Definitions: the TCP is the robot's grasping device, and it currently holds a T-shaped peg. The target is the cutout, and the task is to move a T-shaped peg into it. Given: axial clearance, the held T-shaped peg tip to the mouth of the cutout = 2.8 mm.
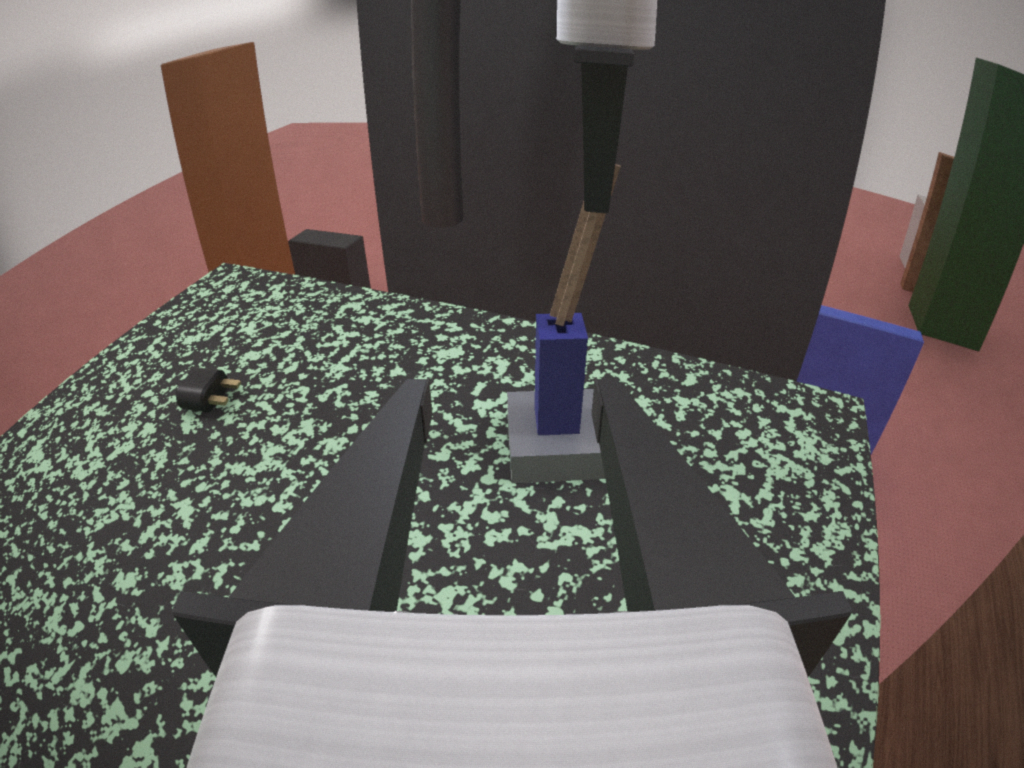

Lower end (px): x=560, y=320
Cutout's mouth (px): x=561, y=325
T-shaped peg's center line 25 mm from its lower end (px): x=572, y=282
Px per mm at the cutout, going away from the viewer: 0.9
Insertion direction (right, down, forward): [0.01, 0.78, 0.62]
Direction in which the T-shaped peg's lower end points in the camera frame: [-0.24, 0.83, 0.50]
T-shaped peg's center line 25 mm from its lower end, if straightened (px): x=561, y=283
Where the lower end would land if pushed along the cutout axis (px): x=560, y=324
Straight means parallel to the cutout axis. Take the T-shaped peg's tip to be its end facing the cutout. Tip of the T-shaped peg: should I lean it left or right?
Right.
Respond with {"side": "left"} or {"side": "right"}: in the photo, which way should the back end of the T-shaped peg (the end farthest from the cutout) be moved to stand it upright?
{"side": "left"}
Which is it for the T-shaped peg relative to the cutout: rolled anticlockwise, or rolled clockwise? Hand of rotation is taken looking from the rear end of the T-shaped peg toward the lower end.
Clockwise
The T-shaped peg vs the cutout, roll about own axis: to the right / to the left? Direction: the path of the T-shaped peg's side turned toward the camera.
Left
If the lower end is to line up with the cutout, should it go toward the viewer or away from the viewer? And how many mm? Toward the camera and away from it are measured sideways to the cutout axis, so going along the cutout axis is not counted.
1 mm toward
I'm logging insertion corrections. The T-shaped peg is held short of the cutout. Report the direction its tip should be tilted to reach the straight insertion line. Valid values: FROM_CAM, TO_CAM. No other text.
FROM_CAM
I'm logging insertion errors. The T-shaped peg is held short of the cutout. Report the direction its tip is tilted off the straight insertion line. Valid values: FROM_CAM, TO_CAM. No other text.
TO_CAM
